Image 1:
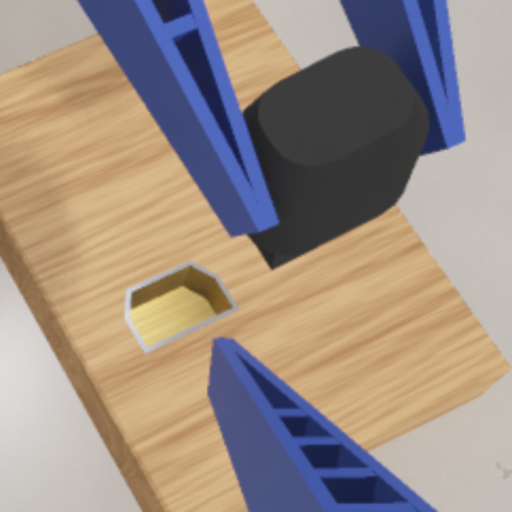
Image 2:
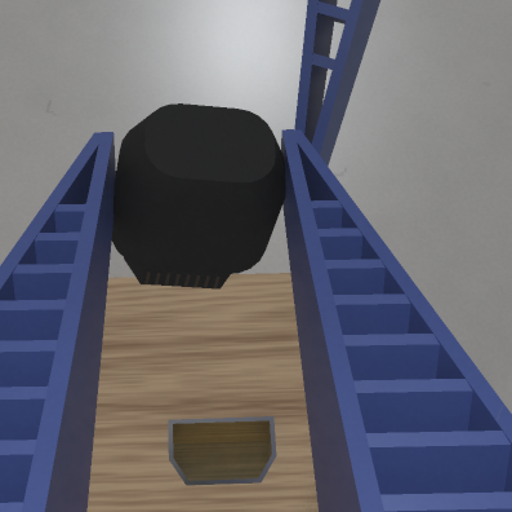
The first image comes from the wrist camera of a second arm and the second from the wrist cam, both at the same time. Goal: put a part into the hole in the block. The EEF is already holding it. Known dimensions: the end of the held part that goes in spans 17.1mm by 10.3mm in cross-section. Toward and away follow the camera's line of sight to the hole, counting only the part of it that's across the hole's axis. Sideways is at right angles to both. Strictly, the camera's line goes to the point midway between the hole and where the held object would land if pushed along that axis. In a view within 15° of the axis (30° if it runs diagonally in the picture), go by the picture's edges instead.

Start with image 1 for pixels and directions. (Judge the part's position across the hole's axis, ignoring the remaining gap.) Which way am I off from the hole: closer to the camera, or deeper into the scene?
Closer to the camera.
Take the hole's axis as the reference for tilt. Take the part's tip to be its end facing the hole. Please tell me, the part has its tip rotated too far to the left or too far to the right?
Too far to the right.
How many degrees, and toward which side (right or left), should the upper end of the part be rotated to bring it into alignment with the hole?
6° to the right
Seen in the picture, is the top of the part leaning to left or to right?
left
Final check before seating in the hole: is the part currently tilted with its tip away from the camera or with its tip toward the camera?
It is tilted with its tip 6° away from the camera.
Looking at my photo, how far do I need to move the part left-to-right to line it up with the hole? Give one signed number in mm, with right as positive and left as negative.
-13.0 mm
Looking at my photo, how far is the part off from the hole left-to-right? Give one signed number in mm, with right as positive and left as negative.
+13.0 mm
